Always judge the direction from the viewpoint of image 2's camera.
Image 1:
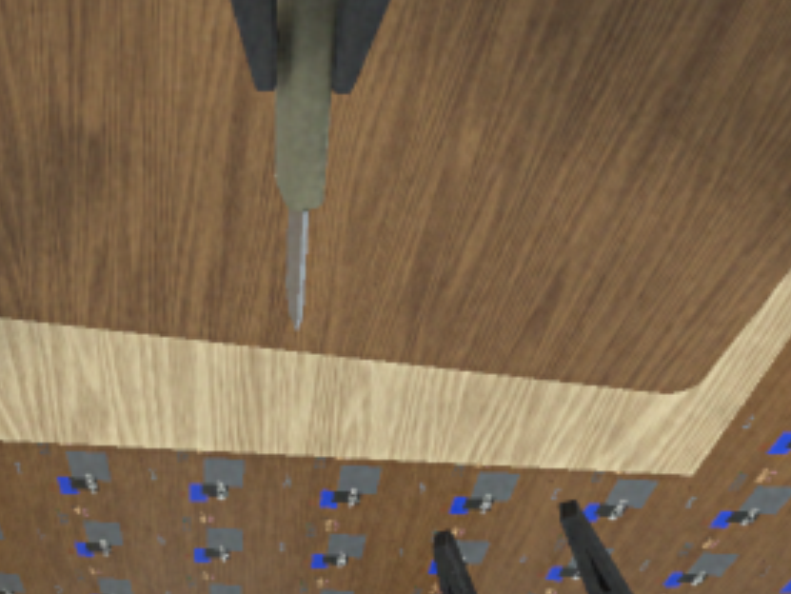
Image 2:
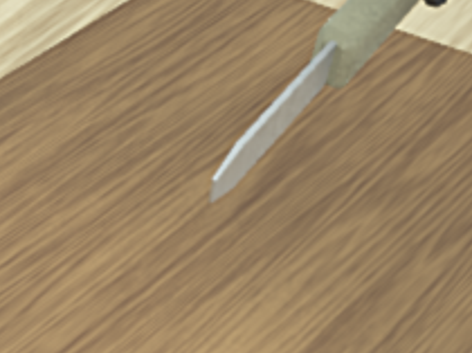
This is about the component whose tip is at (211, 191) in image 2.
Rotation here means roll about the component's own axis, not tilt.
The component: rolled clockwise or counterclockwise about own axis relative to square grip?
clockwise
